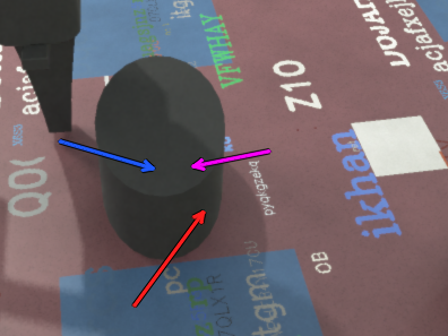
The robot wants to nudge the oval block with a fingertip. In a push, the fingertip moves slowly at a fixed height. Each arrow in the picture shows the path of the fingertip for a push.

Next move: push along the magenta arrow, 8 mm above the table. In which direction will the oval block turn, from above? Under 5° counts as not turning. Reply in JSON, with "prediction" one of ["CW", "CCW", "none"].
{"prediction": "none"}

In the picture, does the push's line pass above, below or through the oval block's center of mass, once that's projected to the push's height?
Through it

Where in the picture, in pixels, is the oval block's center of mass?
[160, 152]

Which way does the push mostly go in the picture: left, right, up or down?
left

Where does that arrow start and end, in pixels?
From [268, 151] to [193, 166]
